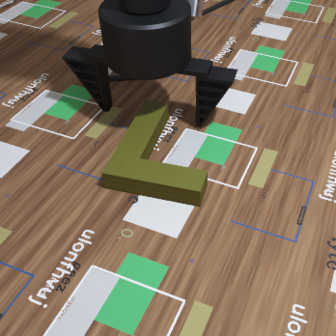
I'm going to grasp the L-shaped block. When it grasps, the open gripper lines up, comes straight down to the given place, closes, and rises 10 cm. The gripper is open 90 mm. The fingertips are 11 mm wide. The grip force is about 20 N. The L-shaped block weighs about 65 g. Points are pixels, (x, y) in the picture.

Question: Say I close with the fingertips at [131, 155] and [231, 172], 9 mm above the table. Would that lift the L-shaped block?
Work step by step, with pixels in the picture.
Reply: Way in: a finger hits the L-shaped block at [132, 143].
Answer: No
